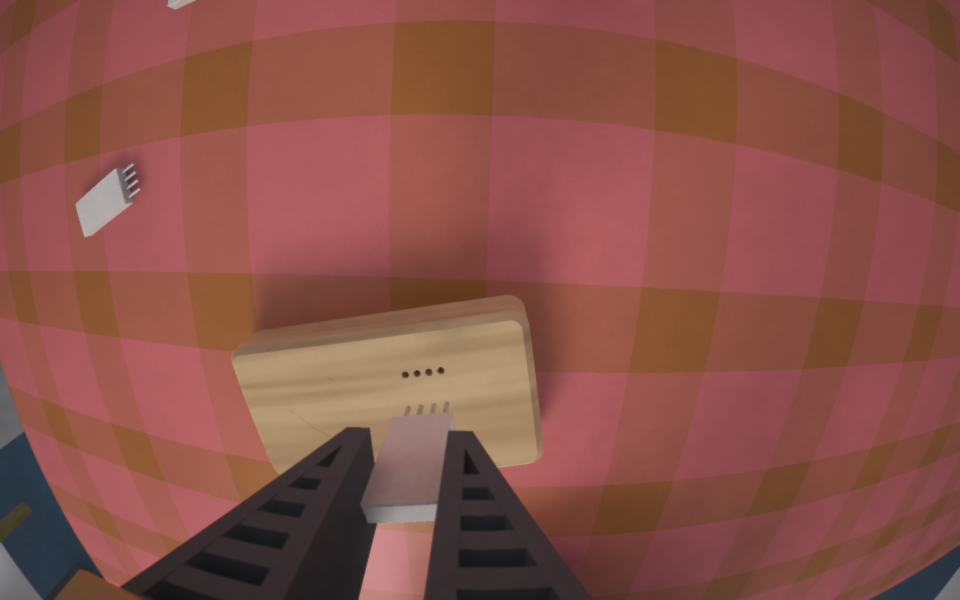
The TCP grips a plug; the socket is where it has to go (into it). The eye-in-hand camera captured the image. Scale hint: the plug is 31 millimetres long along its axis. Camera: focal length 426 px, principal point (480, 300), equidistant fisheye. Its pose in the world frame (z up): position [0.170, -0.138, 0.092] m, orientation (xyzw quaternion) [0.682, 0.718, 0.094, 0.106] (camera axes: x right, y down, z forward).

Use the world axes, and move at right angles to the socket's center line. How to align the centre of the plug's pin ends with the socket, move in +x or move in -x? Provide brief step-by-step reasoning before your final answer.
Move right ≈ -2.8 mm, along [0.26, 0.97, 0.00]
Move away from the camera ≈ -3.0 mm, along [0.97, -0.26, 0.00]
x: -2.8 × 0.26 + -3.0 × 0.97 = -3.6 mm
So: -x

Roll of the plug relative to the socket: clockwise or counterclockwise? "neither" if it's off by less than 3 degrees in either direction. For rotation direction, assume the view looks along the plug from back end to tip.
neither

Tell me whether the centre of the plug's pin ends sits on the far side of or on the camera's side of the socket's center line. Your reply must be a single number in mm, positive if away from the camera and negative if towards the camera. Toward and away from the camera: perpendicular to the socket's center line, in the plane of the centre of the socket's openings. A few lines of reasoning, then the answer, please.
Tip at (427, 405), socket at (422, 372)
Gap along the axis ≈ 7.0 mm
Pushed straight in, it lands at (432, 389)
Its miss has a component of 12.8 px away from the camera
Scale that way ≈ 4.21 px/mm
Offset = 12.8 / 4.21 = 3.0 mm
So: +3.0

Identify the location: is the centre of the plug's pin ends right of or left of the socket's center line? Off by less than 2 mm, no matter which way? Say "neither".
Right

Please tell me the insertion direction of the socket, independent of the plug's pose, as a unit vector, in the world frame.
[0.00, 0.00, -1.00]

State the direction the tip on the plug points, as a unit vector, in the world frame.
[0.03, -0.02, -1.00]

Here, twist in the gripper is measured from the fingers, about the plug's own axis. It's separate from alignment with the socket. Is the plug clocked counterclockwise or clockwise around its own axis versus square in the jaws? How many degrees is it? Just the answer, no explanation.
8 degrees counterclockwise

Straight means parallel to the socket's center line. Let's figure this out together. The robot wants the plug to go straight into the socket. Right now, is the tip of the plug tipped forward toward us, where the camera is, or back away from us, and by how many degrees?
Back away from us, 2 degrees.

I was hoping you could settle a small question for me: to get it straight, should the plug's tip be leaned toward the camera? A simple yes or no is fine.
Yes

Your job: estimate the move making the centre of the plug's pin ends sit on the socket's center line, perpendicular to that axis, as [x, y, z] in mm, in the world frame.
[-3.7, -1.9, 0.0]

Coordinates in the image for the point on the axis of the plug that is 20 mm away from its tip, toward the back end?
(413, 466)

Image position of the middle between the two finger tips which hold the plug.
(412, 471)

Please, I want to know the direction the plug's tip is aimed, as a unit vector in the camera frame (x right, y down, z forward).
[0.00, -0.25, 0.97]

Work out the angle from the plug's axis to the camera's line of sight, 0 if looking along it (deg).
29

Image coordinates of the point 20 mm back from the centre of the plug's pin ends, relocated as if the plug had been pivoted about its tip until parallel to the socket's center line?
(410, 469)

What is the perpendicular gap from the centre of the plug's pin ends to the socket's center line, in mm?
4.1
